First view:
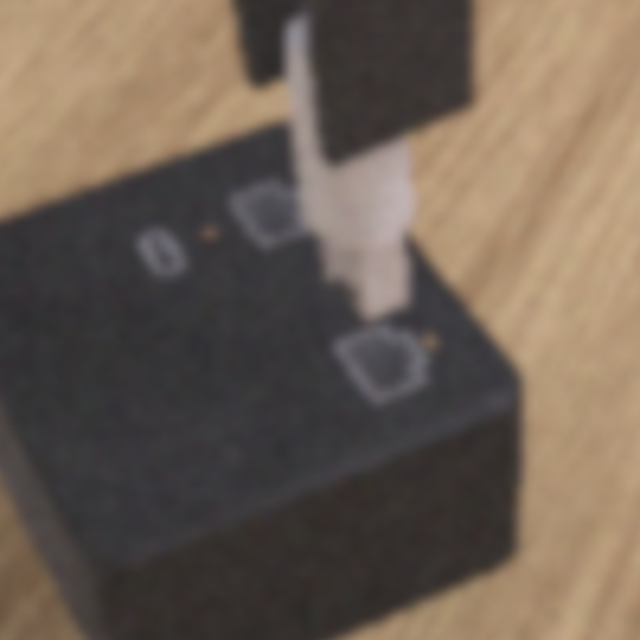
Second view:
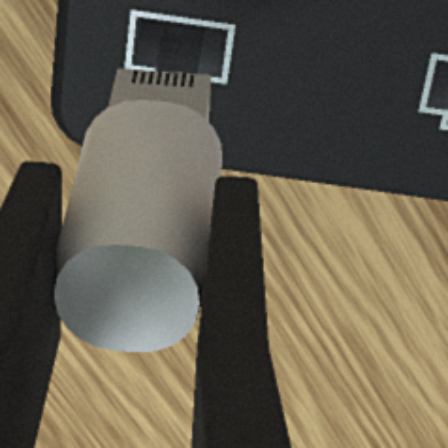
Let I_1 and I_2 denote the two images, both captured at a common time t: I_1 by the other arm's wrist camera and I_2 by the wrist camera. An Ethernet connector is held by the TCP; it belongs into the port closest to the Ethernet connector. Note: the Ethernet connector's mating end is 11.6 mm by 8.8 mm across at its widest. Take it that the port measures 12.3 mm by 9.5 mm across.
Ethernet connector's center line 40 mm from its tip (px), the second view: [132, 269]
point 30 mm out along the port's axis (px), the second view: [157, 163]
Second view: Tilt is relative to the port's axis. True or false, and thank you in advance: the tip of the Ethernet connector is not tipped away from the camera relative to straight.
False
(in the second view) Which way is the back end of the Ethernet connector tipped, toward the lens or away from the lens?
Toward the lens
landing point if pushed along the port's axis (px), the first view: [371, 370]
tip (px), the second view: [163, 94]
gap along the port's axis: 17 mm
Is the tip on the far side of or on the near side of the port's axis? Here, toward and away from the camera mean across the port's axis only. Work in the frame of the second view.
near side
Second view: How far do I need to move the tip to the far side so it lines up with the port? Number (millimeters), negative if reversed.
2
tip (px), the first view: [366, 289]
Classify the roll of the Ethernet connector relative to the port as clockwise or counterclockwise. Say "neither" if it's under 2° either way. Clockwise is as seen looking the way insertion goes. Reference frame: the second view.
counterclockwise
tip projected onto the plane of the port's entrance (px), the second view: [175, 34]
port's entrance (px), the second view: [179, 47]
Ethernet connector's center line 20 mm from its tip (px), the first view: [355, 185]
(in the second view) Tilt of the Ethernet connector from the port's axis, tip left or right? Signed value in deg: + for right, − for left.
0
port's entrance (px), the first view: [379, 363]
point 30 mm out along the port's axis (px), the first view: [371, 213]
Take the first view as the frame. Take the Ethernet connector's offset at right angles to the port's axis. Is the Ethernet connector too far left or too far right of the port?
left
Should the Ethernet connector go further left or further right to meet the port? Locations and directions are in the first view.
right
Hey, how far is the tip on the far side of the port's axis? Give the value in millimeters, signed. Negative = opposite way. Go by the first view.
-1
